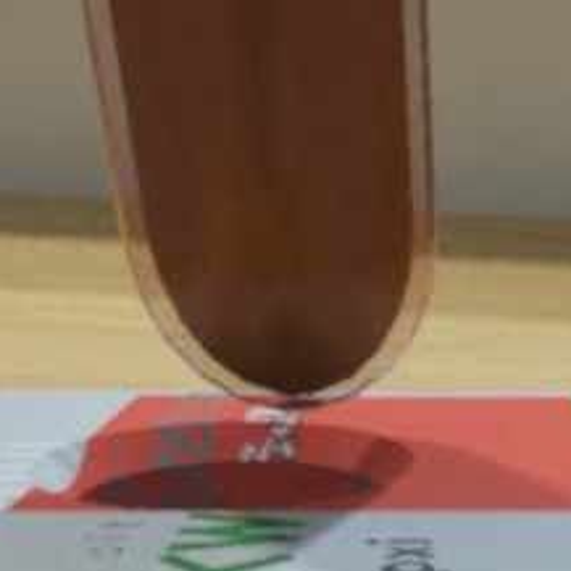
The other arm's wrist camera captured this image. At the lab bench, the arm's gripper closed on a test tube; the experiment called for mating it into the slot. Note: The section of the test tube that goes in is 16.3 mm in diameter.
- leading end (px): [300, 405]
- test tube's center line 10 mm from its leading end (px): [278, 197]
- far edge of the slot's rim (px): [227, 427]
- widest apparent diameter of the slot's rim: 313 px
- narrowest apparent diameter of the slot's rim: 72 px
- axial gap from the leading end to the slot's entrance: 2.1 mm
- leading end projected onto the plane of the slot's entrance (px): [303, 445]
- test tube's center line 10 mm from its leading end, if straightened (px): [281, 197]
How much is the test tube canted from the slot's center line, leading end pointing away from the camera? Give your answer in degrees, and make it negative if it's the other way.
1
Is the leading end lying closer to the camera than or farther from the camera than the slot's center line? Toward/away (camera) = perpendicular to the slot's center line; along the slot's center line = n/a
farther
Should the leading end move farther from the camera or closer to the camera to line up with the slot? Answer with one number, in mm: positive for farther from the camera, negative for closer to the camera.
-3.0
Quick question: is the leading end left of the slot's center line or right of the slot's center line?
right
